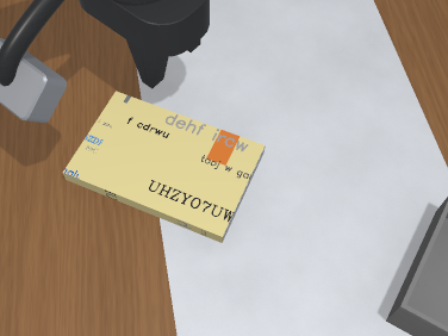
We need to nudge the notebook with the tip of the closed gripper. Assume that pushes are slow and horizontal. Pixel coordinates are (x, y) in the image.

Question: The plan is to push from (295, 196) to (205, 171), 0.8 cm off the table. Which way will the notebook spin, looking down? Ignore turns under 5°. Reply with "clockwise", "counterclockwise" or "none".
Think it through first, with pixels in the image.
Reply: In the image, it goes mostly left.
The center of mass is at (165, 162).
The push's line passes through the center of mass.
Pushing left, through the center of mass, slides it with almost no turn.
Answer: none
